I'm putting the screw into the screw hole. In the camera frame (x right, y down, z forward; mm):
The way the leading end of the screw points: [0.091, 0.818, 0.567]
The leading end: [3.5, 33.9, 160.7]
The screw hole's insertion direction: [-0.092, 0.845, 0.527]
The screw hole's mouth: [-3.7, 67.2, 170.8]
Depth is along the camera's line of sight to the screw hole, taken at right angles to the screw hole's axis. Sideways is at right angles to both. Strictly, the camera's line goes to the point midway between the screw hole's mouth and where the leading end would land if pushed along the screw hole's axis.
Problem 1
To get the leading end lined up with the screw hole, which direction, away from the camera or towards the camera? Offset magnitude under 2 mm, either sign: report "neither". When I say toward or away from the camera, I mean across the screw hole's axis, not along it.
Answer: Towards
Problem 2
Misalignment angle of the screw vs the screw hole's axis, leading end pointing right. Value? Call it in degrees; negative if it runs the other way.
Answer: 10.1
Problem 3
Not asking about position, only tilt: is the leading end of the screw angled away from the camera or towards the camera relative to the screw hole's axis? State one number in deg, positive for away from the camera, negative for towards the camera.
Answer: 3.9
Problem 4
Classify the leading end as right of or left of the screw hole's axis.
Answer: Right
